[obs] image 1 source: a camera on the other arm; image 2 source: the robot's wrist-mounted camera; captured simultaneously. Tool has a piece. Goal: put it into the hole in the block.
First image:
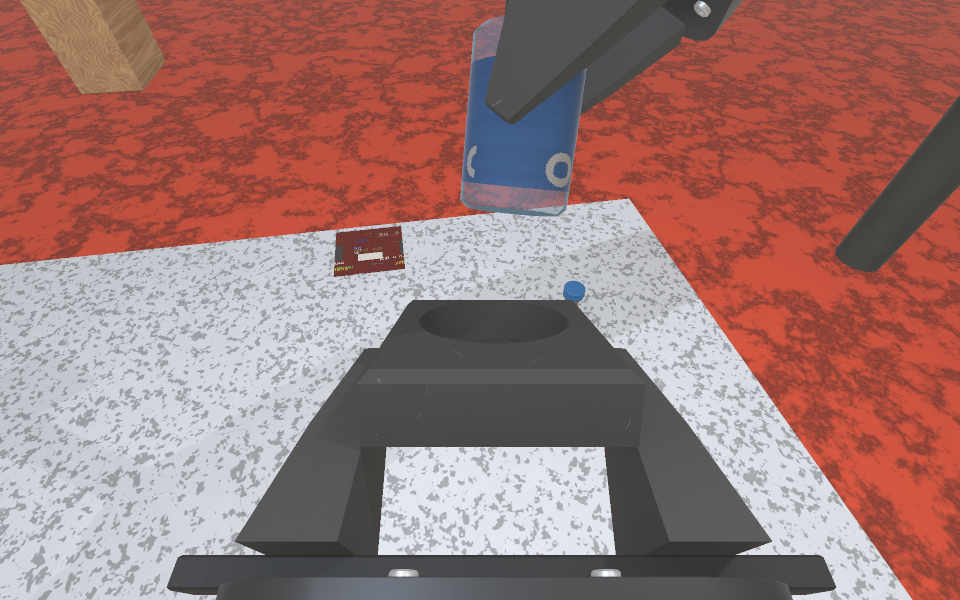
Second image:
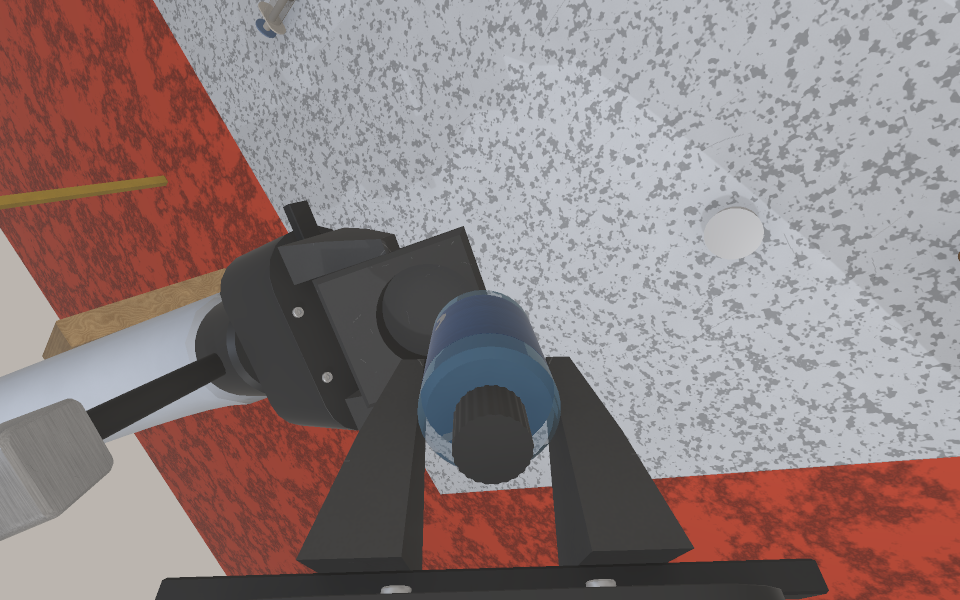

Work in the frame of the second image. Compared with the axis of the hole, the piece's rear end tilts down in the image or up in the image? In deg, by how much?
6° down
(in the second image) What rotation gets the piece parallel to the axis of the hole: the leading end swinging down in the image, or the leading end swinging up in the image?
Down
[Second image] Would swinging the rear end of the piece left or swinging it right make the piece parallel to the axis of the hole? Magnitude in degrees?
0°
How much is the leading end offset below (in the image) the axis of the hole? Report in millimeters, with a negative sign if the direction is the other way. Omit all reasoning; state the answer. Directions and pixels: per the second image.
-0.4
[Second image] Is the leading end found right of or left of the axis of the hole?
Right
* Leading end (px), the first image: [512, 210]
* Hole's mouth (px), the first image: [493, 318]
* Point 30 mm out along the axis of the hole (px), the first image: [494, 213]
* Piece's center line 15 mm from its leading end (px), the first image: [517, 161]
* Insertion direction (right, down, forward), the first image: [0.00, 0.97, 0.24]
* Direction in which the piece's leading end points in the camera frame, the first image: [-0.09, 0.96, 0.26]
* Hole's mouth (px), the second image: [429, 316]
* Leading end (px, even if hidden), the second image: [482, 335]
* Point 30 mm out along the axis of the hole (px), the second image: [421, 337]
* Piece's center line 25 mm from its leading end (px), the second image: [485, 368]
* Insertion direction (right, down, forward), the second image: [-0.03, -0.20, 0.98]
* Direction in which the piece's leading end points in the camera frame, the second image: [-0.03, -0.29, 0.96]
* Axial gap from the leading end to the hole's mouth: 29.8 mm
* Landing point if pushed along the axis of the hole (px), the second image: [479, 315]
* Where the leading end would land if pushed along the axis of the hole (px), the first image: [510, 302]
